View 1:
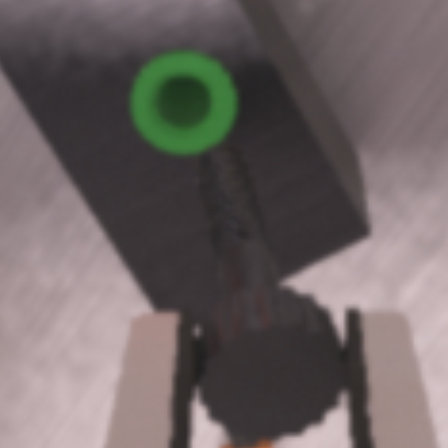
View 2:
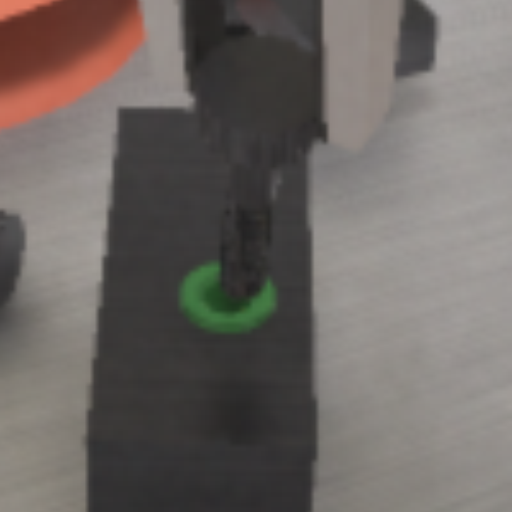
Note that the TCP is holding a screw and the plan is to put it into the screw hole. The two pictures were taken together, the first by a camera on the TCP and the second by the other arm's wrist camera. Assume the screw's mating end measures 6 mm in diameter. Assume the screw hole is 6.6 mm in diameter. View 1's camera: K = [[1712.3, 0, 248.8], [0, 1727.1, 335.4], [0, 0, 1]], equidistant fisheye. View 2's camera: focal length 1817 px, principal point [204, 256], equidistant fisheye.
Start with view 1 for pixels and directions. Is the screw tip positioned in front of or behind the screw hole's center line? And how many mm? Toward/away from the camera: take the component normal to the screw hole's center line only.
behind, 4.1 mm

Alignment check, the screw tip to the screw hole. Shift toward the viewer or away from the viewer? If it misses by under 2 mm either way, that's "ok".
toward
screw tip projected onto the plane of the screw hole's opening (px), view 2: [240, 325]
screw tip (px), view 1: [221, 163]
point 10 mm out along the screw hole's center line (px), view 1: [179, 132]
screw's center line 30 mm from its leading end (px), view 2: [257, 131]

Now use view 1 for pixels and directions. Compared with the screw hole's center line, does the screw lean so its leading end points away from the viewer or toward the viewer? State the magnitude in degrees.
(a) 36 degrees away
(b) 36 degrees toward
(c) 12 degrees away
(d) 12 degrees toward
d
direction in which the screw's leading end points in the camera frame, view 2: [-0.04, 0.56, 0.83]
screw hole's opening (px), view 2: [227, 292]
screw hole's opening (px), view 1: [183, 104]

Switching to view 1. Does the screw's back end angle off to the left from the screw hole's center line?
no

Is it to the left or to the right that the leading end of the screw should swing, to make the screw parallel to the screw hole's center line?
right

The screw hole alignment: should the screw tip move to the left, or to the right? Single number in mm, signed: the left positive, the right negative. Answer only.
+4.8

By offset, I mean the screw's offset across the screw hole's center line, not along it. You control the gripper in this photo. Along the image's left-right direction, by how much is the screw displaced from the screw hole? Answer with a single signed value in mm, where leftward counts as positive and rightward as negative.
-4.8 mm
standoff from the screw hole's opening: 7.3 mm
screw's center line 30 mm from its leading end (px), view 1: [261, 330]
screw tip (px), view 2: [242, 281]
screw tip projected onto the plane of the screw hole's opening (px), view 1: [222, 141]
